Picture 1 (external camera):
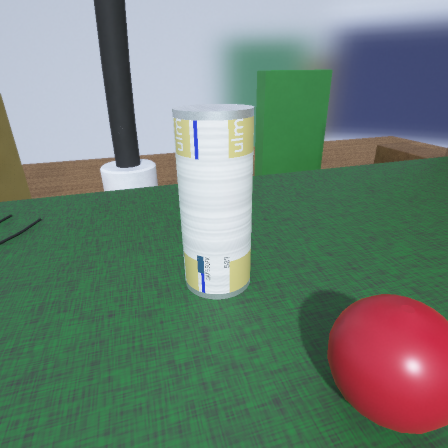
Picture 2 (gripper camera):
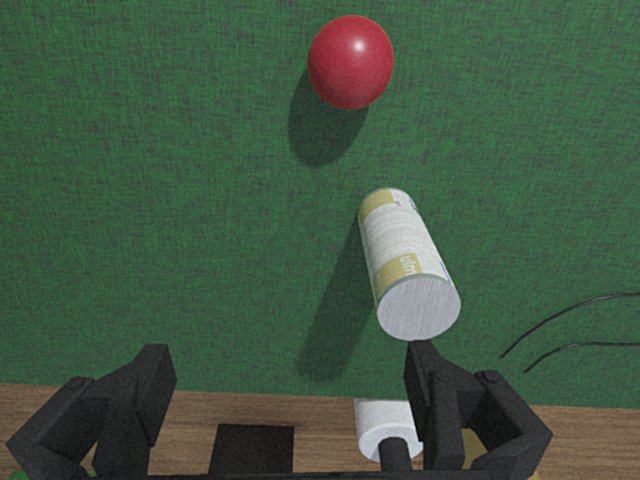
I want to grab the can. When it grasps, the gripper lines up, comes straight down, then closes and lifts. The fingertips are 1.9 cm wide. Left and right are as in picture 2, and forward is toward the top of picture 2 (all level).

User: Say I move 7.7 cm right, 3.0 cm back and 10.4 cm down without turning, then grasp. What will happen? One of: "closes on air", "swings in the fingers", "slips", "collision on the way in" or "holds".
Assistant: slips

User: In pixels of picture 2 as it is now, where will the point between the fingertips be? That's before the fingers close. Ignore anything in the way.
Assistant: [421, 263]

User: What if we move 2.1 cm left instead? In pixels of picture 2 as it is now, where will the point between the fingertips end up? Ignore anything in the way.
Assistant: [230, 361]

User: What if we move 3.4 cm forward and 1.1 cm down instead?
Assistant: [287, 266]

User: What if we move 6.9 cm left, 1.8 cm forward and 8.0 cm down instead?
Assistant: [161, 215]

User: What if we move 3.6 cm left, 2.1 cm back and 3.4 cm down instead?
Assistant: [217, 336]

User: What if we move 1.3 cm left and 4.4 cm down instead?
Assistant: [265, 286]

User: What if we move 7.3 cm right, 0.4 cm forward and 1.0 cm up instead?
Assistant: [501, 372]
